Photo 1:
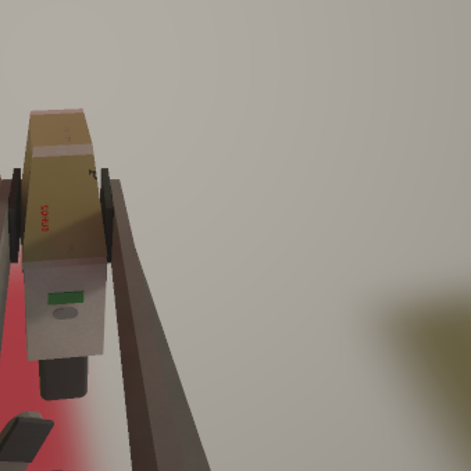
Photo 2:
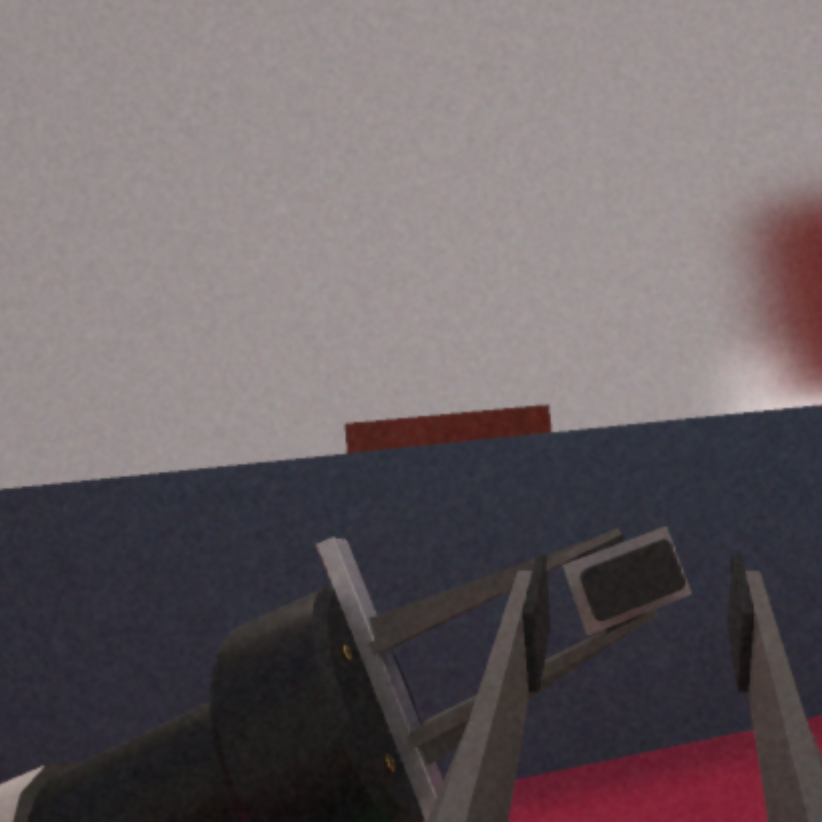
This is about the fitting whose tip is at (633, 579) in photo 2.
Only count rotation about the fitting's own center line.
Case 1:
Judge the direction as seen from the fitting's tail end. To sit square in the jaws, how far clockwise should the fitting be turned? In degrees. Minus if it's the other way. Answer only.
5
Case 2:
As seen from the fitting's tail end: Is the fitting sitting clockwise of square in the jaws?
no
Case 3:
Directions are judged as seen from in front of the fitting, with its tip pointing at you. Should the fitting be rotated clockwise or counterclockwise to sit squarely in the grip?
counterclockwise
